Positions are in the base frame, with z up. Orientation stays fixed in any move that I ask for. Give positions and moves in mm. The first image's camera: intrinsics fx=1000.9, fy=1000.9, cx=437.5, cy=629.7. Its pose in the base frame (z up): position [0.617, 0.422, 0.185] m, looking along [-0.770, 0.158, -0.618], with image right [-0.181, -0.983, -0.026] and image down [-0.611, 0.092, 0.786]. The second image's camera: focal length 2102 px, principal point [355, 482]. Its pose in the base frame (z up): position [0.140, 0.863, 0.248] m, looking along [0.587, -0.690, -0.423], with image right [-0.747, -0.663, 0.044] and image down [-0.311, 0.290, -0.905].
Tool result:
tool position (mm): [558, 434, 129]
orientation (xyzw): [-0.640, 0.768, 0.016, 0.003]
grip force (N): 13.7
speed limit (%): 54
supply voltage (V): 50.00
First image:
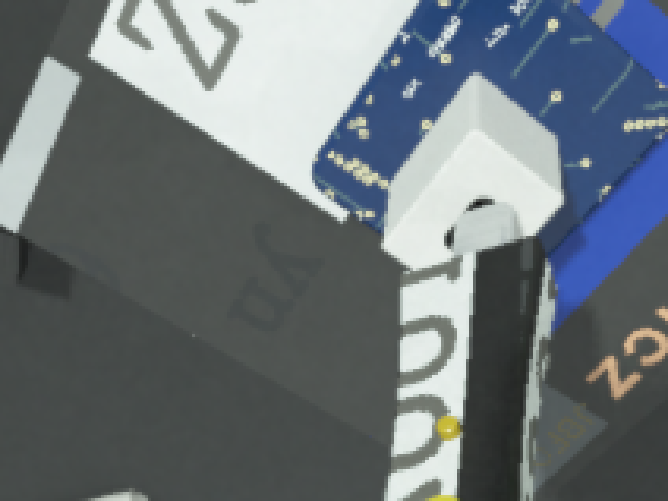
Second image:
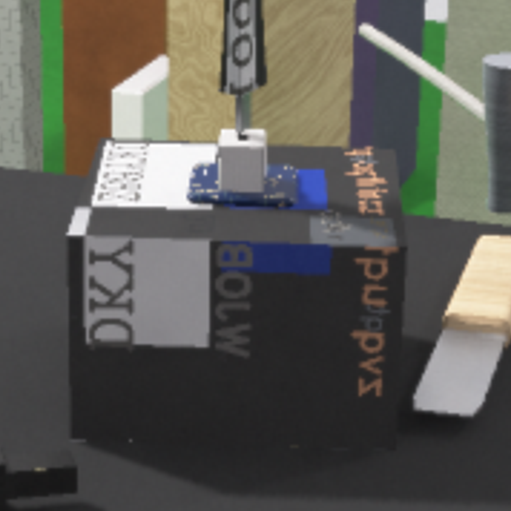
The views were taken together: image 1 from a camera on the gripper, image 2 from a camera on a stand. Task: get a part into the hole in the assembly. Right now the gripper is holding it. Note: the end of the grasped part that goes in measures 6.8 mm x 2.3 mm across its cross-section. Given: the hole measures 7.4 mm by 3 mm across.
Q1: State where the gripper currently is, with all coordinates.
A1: [558, 434, 129]
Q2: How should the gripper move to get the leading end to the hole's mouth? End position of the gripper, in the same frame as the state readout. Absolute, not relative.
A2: [556, 436, 128]
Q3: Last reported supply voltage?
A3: 50.00 V
